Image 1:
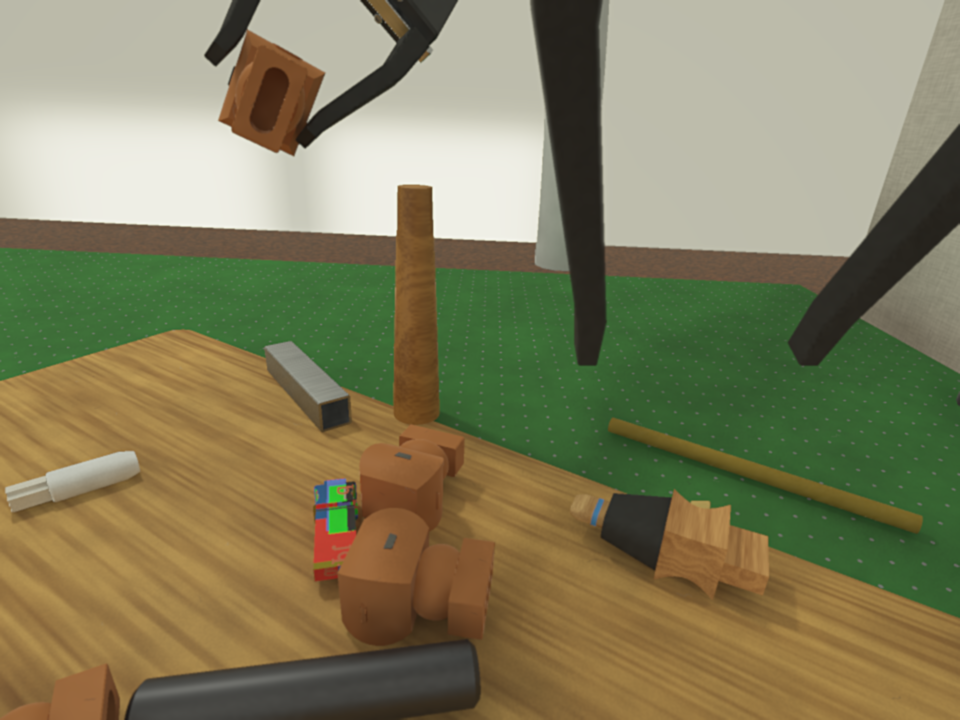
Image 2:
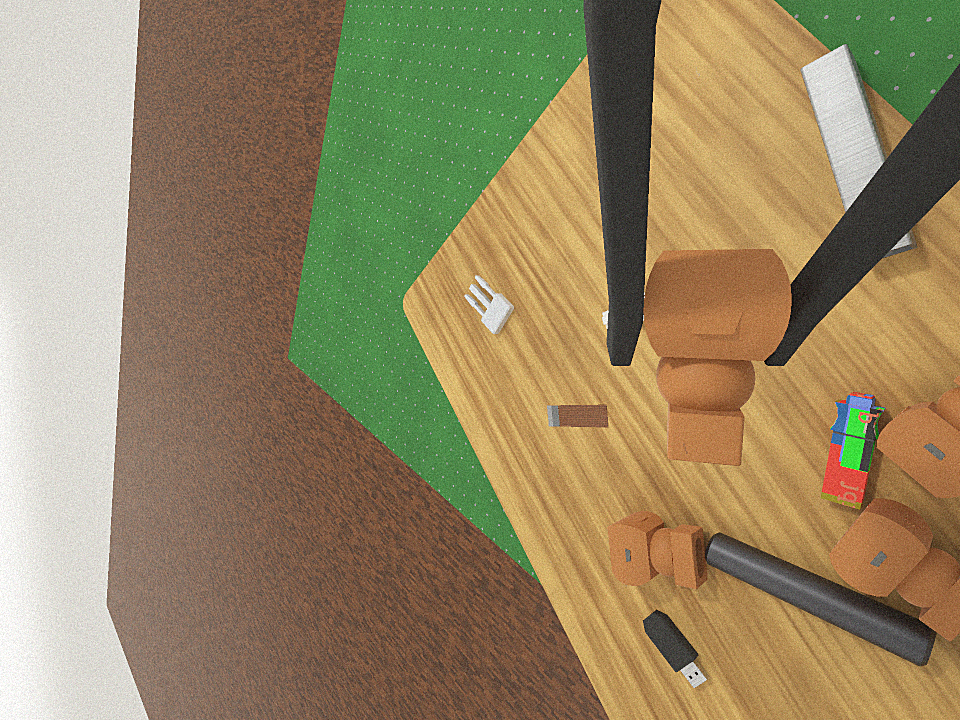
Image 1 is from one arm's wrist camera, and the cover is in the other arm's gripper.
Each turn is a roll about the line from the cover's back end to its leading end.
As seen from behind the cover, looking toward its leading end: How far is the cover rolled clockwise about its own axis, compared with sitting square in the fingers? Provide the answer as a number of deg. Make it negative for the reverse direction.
18.6

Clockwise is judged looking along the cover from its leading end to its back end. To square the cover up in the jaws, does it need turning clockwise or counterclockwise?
Clockwise

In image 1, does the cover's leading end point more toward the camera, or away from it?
Toward

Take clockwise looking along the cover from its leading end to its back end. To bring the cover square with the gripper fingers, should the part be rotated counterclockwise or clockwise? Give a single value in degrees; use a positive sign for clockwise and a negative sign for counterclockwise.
18.6

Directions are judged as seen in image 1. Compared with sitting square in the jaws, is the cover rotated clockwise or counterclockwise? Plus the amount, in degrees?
18.6° counterclockwise
